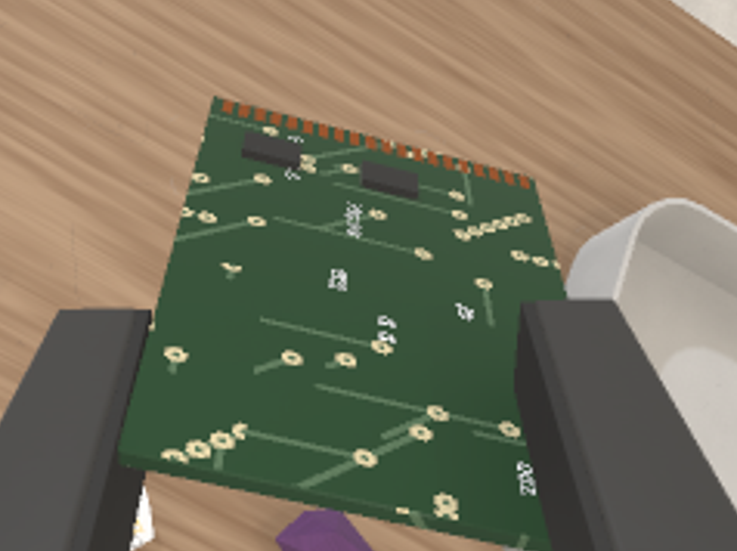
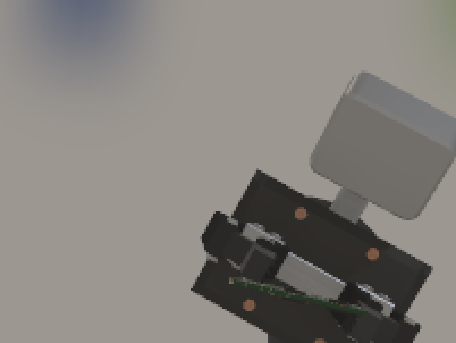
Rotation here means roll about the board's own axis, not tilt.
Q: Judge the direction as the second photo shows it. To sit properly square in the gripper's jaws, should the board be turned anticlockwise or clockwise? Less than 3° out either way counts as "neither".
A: Clockwise

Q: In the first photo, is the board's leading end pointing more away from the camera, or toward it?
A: Away

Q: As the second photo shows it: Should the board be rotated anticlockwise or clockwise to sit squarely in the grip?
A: Clockwise

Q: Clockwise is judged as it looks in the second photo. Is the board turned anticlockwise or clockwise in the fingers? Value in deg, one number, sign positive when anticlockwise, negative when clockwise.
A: 16
